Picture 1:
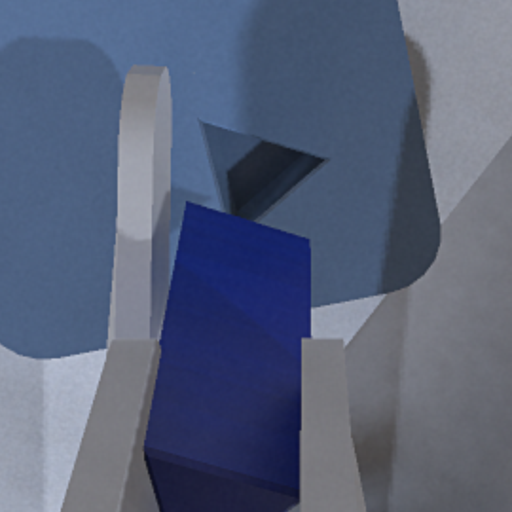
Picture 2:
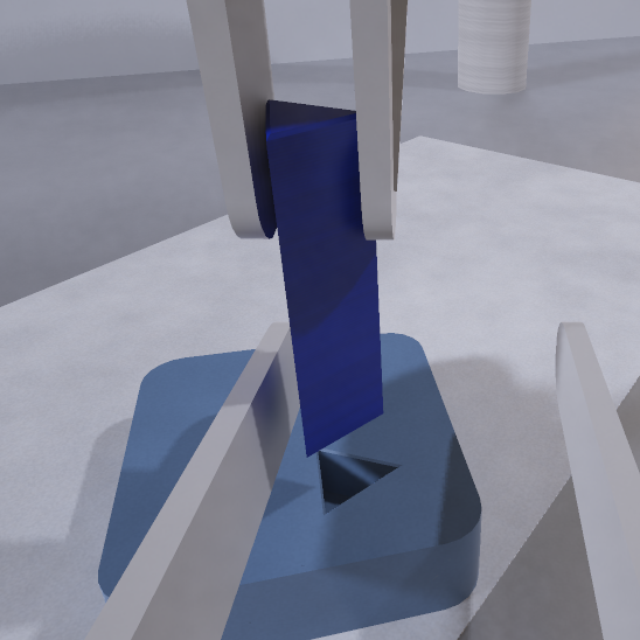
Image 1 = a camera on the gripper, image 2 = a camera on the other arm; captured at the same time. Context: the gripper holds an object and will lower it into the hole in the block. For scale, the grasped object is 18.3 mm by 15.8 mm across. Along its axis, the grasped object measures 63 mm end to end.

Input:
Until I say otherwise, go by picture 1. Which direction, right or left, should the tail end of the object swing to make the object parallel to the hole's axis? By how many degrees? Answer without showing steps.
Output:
1° left
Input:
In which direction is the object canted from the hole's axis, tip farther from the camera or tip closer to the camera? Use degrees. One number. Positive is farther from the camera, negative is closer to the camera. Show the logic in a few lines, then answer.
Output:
Tip at (237, 250)
50 mm back along its center line: (218, 441)
If it were straight, that would be at (214, 420)
The difference has a component of 21.5 px farther from the camera
At about 7.97 px/mm, that's 21.5 / 7.97 = 2.7 mm
Its tail end leans asin(2.7 / 50) = 3° that way, so its tip points closer to the camera
Answer: -3
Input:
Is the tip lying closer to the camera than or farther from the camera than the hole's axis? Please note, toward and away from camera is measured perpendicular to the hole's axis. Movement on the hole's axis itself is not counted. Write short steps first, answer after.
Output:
Picture 1: tip at (237, 250), hole at (253, 175)
Picture 2: tip at (331, 423), hole at (347, 474)
Let g be the gap along the axis, d the offset away from picture 1's camera, and s the offset to the right in picture 1
s ≈ -0.9 mm
In picture 1 it looks 10.9 mm out along the axis: 0.32 g + 0.95 d + 0.01 s = 10.9
In picture 2 it looks 10.3 mm out along the axis: 0.72 g - 0.66 d - 0.2 s = 10.3
Solving: g = 18.8 mm, d = 5.2 mm
Answer: Farther
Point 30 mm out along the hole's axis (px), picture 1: (244, 247)
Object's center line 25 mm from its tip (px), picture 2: (321, 321)
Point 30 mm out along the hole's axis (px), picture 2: (338, 363)
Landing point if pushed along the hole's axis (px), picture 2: (337, 490)
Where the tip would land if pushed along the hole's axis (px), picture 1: (243, 205)
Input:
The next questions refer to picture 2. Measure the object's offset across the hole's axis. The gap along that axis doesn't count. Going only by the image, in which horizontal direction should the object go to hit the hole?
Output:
Rightward
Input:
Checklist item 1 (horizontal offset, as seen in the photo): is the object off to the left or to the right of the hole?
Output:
Left
